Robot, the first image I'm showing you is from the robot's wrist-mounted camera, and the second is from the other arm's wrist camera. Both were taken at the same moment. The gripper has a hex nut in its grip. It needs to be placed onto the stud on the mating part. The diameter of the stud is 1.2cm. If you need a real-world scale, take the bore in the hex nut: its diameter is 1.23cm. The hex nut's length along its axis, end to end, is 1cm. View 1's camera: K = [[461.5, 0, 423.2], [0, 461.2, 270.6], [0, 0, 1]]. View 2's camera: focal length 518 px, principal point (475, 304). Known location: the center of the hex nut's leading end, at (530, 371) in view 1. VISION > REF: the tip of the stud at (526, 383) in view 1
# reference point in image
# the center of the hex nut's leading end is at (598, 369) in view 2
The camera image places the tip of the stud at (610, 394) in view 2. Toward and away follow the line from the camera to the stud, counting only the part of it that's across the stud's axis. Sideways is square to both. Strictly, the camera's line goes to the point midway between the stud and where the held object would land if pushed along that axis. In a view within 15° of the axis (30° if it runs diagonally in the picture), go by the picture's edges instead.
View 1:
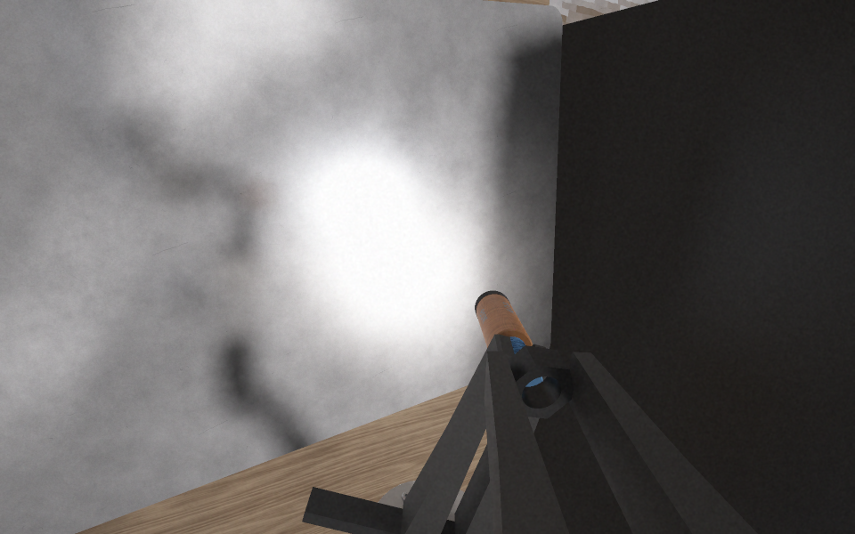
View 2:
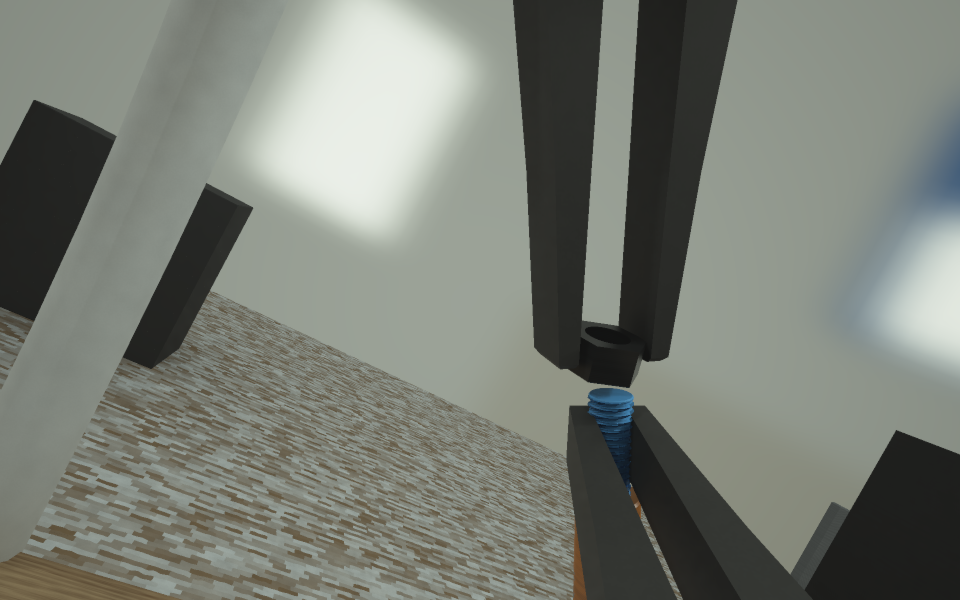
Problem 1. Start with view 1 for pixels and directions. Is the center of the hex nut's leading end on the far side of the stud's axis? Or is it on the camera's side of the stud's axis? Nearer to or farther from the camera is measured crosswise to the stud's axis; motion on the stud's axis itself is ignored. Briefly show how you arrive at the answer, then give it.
View 1: leading end at (530, 371), stud at (526, 383)
View 2: leading end at (598, 369), stud at (610, 394)
Let g be the gap along the axis, d the offset away from view 1's camera, and s the offset to the right in view 1
s ≈ 3.0 mm
In view 1 it looks -2.9 mm out along the axis: 0.5 g + 0.87 d - 0.02 s = -2.9
In view 2 it looks 6.4 mm out along the axis: 0.95 g - 0.16 d + 0.25 s = 6.4
Solving: g = 4.9 mm, d = -6.1 mm
So: camera's side
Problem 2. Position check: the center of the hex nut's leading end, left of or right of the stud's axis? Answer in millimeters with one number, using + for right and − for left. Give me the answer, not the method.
3.0
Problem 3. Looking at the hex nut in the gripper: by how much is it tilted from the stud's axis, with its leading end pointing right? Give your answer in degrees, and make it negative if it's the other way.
-1
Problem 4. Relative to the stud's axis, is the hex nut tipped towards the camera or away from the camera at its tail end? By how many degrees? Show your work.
If it were straight, the hex nut would be seen about 29° from end-on
It's seen about 43° from end-on
Its tail end leans 43 - 29 = 14° away from the camera, so its leading end points towards the camera
So: 14 degrees away
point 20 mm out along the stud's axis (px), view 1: (540, 416)
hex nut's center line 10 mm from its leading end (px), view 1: (541, 392)
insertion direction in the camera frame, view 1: [0.00, -0.24, 0.97]
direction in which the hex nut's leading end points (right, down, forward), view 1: [-0.12, -0.43, 0.89]
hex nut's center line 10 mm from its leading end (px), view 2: (607, 335)
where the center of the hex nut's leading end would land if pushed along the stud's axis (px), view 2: (598, 386)
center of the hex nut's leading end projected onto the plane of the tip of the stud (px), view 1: (527, 365)
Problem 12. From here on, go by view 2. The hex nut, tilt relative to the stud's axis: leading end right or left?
left
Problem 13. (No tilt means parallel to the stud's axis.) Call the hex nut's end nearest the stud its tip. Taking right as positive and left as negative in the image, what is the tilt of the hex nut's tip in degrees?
-12°
